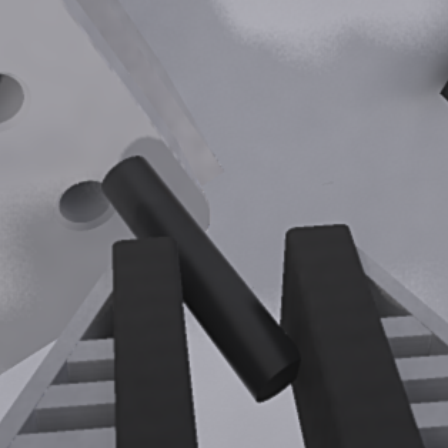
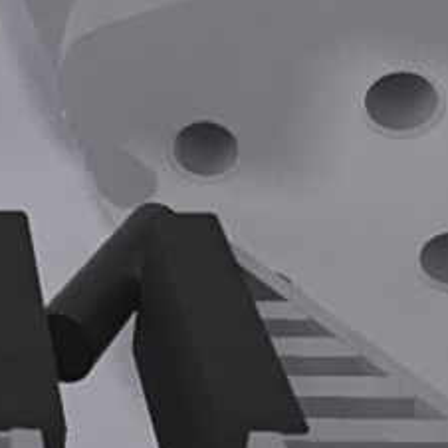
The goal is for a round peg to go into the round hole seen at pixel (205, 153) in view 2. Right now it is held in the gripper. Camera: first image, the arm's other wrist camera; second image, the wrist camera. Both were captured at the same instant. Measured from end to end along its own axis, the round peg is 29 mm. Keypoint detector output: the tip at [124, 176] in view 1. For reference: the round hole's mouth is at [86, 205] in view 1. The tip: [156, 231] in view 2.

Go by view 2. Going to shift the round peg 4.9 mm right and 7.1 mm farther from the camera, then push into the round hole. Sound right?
Not yet. That move goes the wrong way. Swing the round peg's rear end 15° right and 15° farther from the camera, pivoting on its tip. Shift the round peg 4.9 mm right and 7.1 mm closer to the camera. Then push it straight in.
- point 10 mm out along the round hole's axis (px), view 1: [105, 261]
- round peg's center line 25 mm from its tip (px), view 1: [255, 346]
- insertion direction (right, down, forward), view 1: [-0.29, -0.52, 0.80]
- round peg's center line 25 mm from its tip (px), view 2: [75, 328]
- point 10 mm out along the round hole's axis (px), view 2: [206, 207]
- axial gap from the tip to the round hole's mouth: 4.9 mm
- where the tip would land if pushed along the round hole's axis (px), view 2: [158, 204]
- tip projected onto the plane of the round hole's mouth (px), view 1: [114, 151]
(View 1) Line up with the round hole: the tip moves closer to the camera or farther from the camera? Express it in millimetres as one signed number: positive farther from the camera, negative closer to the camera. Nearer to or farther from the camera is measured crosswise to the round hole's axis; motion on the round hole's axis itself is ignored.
+6.6
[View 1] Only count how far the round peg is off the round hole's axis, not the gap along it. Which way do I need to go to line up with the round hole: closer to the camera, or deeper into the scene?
Deeper into the scene.
